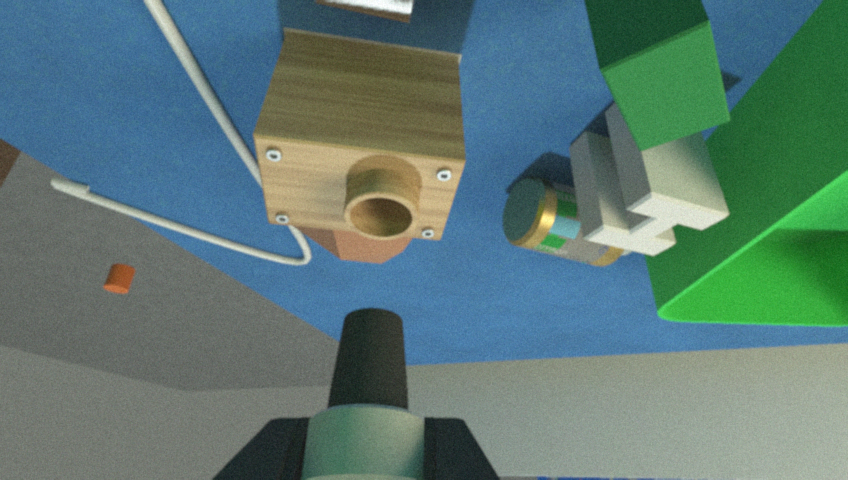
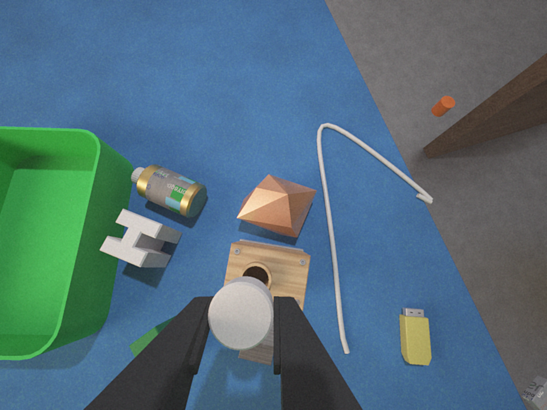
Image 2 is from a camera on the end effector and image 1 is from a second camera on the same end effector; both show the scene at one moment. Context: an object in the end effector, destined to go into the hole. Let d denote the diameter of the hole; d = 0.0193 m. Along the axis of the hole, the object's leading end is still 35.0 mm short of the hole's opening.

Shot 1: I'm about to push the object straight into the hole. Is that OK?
Yes. It's lined up and straight, so push it straight in.
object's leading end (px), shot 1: x=373, y=321
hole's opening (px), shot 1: x=381, y=218
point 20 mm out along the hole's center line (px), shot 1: x=377, y=273
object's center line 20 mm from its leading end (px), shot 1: x=368, y=398
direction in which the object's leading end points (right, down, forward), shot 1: [-0.01, -0.81, 0.59]
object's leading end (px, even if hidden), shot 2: x=250, y=292
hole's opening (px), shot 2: x=255, y=279
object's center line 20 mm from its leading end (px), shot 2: x=246, y=302
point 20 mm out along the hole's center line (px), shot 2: x=252, y=286
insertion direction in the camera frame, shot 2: [0.00, 0.12, 0.99]
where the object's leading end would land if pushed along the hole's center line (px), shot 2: x=255, y=279
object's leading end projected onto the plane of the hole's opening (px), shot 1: x=381, y=218
